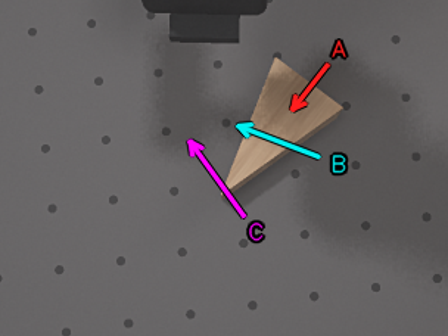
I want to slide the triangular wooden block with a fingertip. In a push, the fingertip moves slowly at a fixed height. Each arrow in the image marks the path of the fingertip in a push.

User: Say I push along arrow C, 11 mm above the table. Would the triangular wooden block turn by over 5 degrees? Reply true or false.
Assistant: true
